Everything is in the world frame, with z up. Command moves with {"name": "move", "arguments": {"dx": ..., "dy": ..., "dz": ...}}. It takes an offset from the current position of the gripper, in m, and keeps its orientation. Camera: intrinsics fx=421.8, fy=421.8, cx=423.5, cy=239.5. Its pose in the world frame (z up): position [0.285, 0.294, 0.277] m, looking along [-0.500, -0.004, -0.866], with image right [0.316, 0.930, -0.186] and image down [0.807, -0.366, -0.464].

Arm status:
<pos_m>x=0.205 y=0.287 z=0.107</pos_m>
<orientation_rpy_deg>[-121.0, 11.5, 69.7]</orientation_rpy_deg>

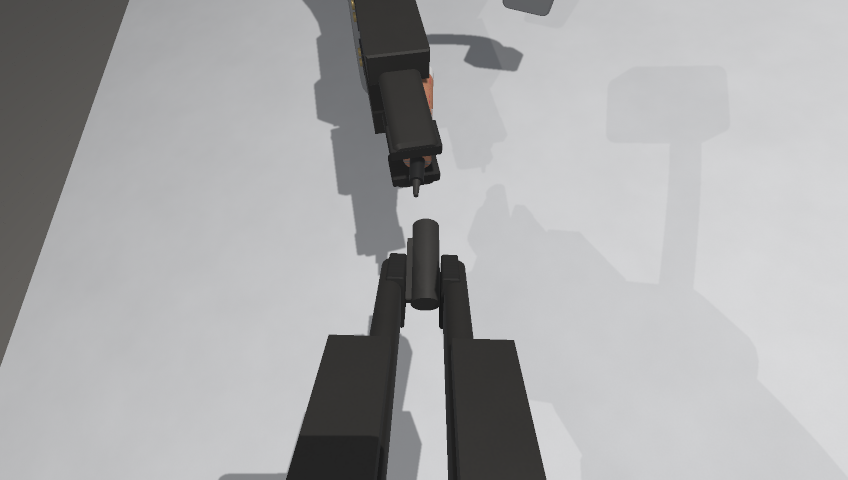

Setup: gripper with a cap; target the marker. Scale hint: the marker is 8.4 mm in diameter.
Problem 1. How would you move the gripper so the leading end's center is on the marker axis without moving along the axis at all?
{"name": "move", "arguments": {"dx": -0.002, "dy": -0.006, "dz": -0.003}}

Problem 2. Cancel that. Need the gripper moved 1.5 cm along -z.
{"name": "move", "arguments": {"dx": 0.000, "dy": 0.000, "dz": -0.015}}

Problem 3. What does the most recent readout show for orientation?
[-121.0, 11.5, 69.7]
